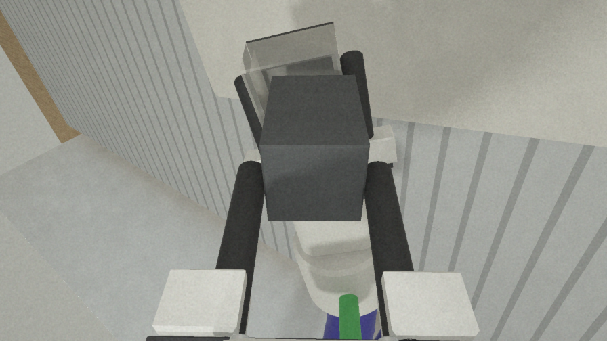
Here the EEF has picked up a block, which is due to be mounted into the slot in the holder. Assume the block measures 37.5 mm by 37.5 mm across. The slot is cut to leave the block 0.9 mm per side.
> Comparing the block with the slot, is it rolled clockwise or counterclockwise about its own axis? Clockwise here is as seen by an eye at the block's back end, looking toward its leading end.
clockwise
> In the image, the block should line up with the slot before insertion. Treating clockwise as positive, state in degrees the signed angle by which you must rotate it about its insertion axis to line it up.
-12°
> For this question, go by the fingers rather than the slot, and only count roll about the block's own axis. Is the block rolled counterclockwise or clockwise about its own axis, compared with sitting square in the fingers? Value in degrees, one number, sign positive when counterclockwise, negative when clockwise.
0
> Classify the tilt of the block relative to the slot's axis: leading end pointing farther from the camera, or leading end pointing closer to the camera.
farther
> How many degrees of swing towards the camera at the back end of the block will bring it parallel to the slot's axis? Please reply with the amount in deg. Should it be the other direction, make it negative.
-6
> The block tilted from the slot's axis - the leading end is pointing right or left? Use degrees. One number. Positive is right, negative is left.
1
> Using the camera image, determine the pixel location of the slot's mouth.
(299, 101)
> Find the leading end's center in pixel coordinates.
(313, 110)
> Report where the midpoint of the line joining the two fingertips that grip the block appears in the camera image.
(314, 169)
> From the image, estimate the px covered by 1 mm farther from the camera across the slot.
1.7
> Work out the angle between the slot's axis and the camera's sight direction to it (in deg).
35
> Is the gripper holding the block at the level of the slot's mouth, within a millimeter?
no
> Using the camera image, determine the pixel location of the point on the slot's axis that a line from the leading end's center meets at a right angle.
(299, 109)
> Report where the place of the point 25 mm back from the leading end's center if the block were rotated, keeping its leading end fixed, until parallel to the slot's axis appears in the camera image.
(315, 144)
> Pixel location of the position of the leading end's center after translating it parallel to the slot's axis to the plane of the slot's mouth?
(313, 102)
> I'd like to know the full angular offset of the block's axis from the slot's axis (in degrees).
6
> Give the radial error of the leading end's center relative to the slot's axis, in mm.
7
